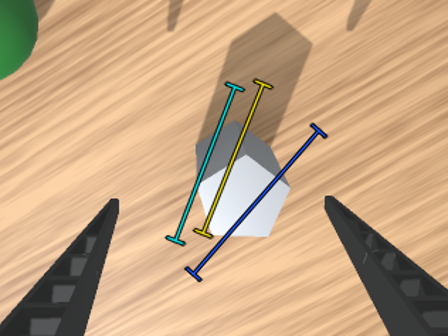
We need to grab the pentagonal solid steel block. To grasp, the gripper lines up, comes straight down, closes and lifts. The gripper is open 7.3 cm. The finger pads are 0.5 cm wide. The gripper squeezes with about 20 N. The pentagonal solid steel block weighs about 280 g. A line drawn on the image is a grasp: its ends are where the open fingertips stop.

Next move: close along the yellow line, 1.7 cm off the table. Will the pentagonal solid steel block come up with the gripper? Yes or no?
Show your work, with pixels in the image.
Open fingertips: (203, 233) and (263, 84)
Way in: clear.
The fingers overlap it by 2.8 cm from their tips.
Width at the pads: 3.4 cm
Once gripped, the pads press on it head-on.
Weight: about 280 g
Center of mass: (237, 176), 0.3 cm horizontally from the middle of where it's gripped
The pads can hold that.
Answer: Yes
